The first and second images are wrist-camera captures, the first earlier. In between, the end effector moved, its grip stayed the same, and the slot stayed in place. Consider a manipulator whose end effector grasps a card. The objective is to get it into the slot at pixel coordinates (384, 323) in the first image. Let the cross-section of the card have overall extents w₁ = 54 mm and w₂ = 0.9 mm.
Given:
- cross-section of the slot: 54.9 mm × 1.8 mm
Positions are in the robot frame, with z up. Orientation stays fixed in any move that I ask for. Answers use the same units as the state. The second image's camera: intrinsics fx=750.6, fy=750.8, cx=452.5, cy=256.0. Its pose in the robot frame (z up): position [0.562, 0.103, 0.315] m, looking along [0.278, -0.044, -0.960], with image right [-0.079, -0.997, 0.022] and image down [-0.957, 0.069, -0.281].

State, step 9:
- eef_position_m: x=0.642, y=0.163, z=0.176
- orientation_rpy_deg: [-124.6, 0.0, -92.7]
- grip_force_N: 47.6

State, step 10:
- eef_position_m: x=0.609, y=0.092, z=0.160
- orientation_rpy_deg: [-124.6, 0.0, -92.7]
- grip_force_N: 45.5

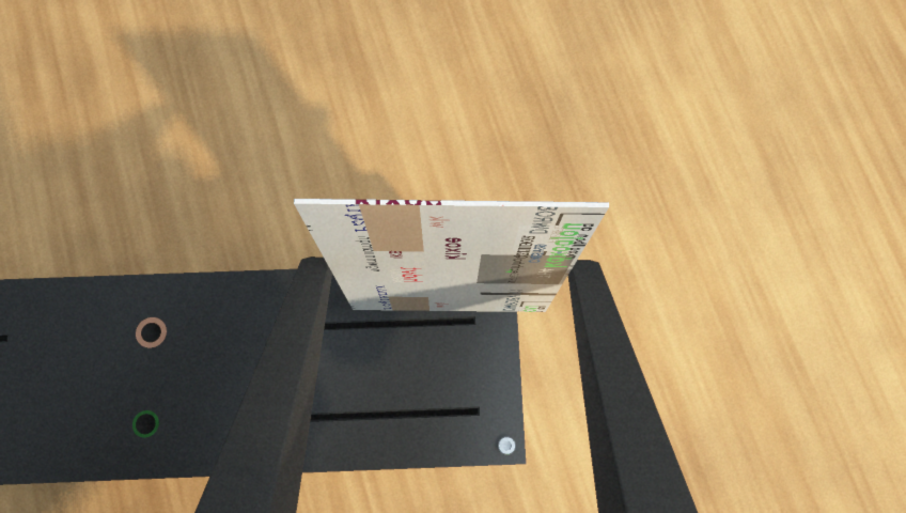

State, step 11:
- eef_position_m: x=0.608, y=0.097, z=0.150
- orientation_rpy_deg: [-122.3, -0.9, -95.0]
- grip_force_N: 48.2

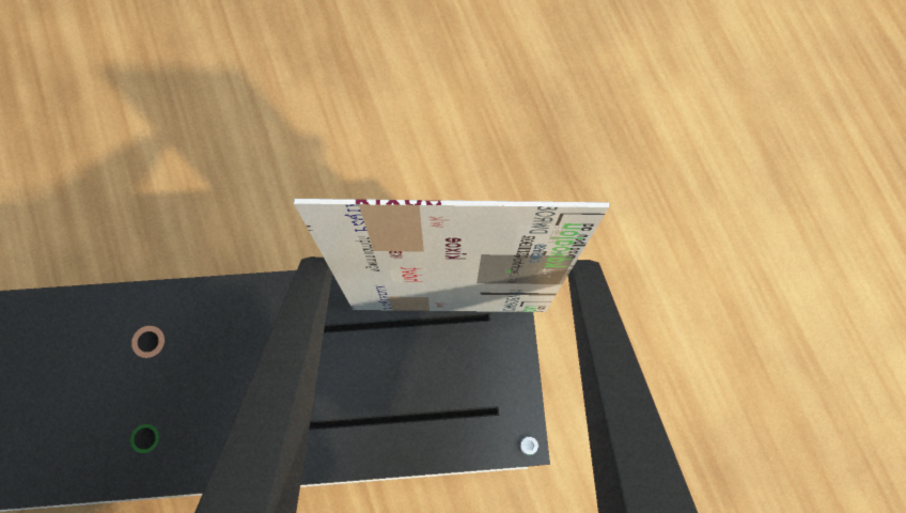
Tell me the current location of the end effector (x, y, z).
x=0.608, y=0.097, z=0.150
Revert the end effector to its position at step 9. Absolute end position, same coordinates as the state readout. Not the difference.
x=0.642, y=0.163, z=0.176
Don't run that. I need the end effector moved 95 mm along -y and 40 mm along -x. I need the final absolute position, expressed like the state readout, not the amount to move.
x=0.568, y=0.002, z=0.150
